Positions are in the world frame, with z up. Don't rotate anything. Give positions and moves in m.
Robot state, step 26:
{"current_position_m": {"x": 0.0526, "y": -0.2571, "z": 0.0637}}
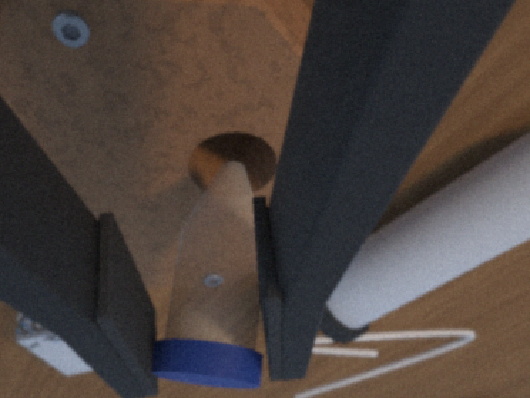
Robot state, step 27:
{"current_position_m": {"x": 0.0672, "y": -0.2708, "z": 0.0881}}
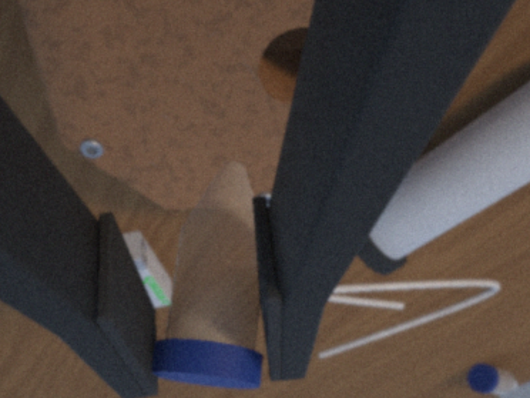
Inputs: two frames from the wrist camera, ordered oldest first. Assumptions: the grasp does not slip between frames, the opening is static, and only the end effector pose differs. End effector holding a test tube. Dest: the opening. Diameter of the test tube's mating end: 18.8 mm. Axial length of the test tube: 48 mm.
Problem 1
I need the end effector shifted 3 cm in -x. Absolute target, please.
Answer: {"x": 0.0372, "y": -0.2708, "z": 0.0881}
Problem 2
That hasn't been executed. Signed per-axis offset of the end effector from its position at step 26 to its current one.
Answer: {"x": 0.0146, "y": -0.0137, "z": 0.0244}
